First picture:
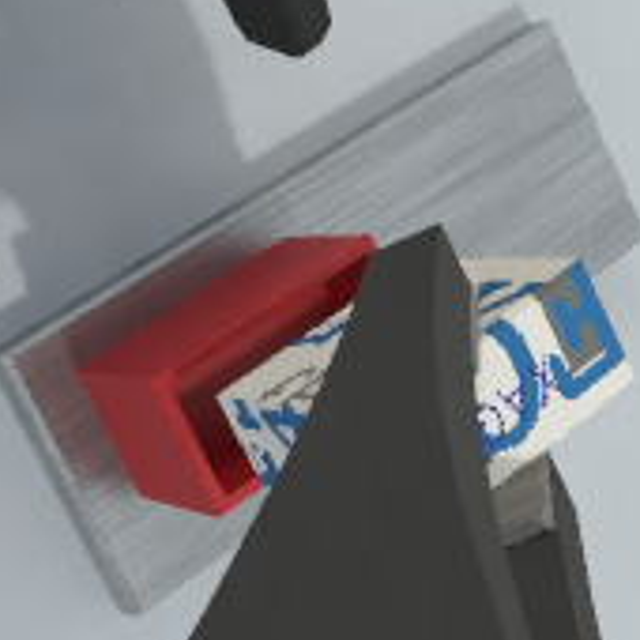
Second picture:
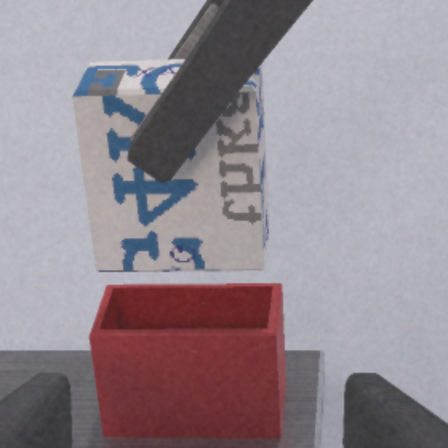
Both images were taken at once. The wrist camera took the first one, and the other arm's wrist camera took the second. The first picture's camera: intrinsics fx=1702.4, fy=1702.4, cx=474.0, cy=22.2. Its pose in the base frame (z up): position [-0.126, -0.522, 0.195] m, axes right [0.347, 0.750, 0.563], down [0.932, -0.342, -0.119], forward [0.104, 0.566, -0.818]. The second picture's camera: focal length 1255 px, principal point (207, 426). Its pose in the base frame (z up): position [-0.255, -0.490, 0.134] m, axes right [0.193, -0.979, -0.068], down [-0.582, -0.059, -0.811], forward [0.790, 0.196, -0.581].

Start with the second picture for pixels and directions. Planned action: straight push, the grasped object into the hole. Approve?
Yes. It's lined up and straight, so push it straight in.
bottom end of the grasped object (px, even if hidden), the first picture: (344, 378)
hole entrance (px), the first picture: (299, 370)
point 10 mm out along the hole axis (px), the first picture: (345, 375)
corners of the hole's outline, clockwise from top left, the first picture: (168, 385), (367, 252), (418, 358), (226, 498)
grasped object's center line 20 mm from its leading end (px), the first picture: (449, 389)
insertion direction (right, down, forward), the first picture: [-0.56, 0.12, 0.82]
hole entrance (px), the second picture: (187, 307)
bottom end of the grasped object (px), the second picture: (184, 254)
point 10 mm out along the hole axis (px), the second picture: (182, 254)
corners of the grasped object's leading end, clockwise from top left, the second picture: (113, 238), (265, 236), (260, 270), (101, 272)
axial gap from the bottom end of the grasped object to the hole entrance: 10.0 mm
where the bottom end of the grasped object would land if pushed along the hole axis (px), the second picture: (189, 306)
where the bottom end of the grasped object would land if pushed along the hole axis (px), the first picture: (298, 374)

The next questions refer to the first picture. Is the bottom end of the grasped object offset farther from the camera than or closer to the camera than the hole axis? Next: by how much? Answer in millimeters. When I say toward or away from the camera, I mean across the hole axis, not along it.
0.1 mm closer
